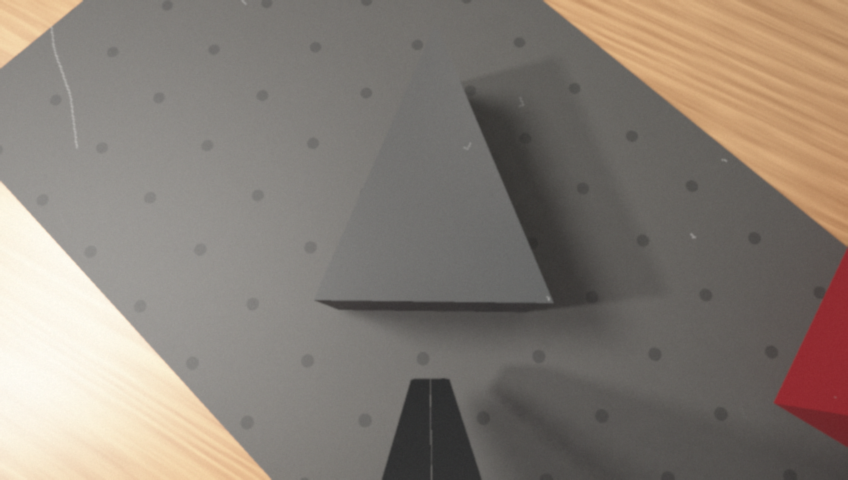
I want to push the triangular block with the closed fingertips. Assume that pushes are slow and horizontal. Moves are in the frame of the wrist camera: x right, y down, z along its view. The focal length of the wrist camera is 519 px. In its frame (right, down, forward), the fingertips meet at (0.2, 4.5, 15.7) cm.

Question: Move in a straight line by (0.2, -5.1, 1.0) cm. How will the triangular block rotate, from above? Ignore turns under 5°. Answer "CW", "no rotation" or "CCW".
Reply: no rotation
